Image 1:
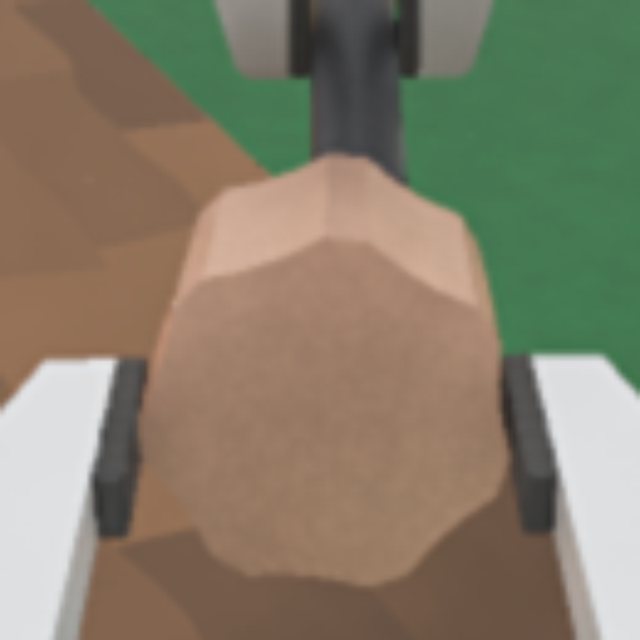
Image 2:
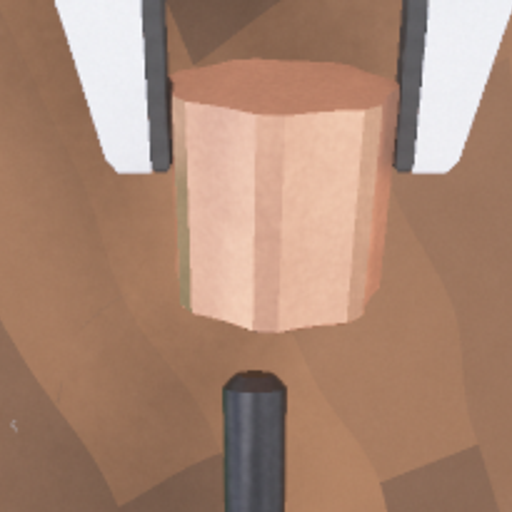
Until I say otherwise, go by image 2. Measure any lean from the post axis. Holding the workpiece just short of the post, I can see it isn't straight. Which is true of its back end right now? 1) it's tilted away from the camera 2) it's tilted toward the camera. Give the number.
2
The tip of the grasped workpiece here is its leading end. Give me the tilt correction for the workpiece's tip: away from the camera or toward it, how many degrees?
Toward the camera, 17°
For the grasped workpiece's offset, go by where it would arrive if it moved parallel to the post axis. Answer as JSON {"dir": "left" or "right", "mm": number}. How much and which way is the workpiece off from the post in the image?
{"dir": "right", "mm": 2.5}
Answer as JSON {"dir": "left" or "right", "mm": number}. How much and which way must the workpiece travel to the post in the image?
{"dir": "left", "mm": 2.5}
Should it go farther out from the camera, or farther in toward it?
Farther in toward the camera, 2.9 mm.
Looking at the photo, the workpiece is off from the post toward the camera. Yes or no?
No
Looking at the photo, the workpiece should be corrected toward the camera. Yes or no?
Yes
